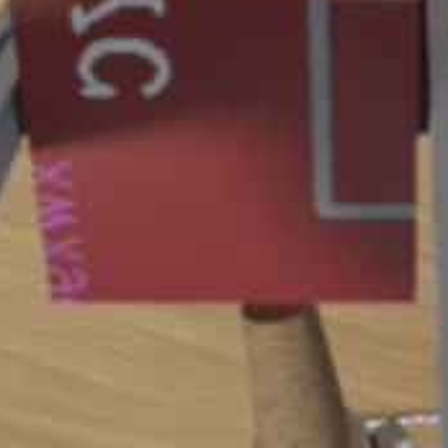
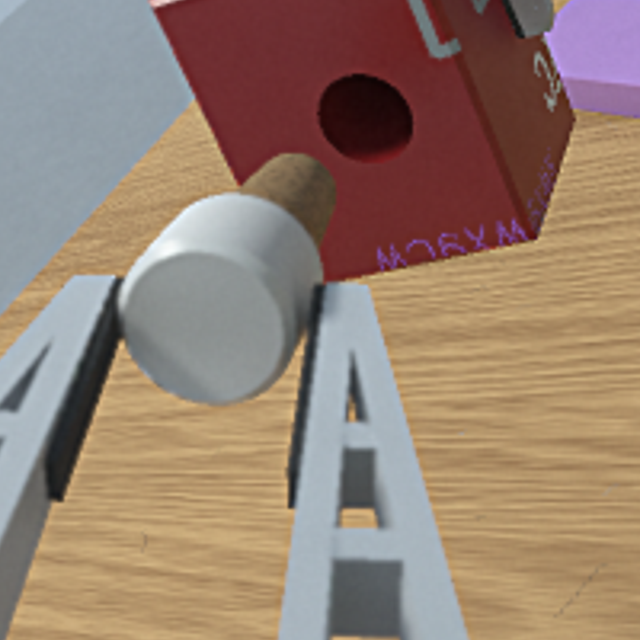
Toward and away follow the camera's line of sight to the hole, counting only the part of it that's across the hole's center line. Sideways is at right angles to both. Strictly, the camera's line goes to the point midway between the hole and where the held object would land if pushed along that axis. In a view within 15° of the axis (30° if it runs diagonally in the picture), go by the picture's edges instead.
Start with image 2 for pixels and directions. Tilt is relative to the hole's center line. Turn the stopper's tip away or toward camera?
toward
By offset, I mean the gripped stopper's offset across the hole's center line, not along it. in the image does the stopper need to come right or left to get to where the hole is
right
